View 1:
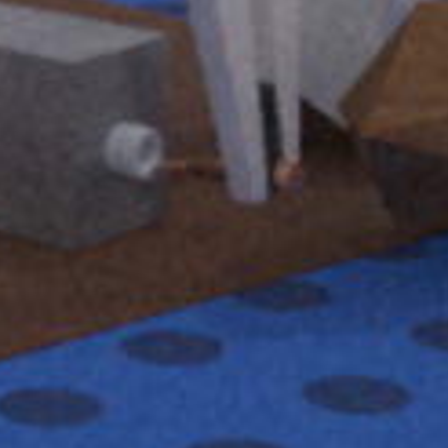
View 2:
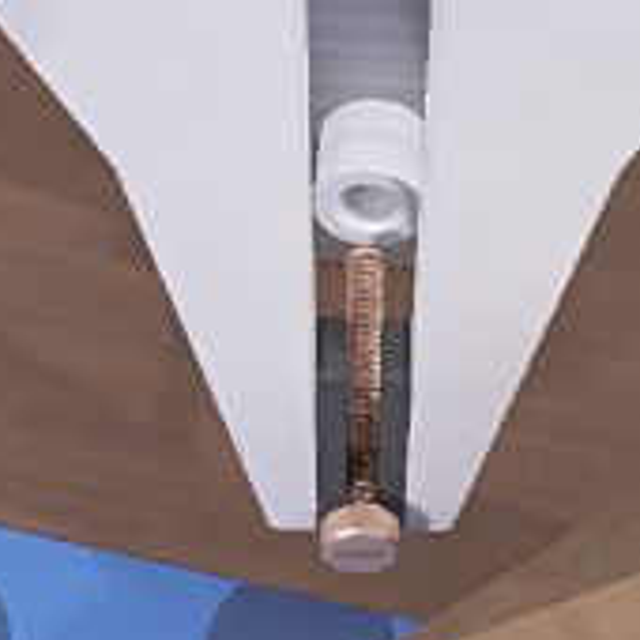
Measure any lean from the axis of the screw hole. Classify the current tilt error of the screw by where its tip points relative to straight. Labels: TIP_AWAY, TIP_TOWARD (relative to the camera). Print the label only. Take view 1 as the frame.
TIP_TOWARD
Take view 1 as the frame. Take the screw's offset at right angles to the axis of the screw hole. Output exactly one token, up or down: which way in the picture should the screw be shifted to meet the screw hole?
up
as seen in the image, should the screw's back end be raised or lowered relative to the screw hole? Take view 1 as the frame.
it should be lowered.
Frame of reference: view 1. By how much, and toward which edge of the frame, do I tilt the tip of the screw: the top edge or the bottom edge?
8° toward the top edge
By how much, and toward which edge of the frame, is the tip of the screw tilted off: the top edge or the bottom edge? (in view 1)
8° toward the bottom edge
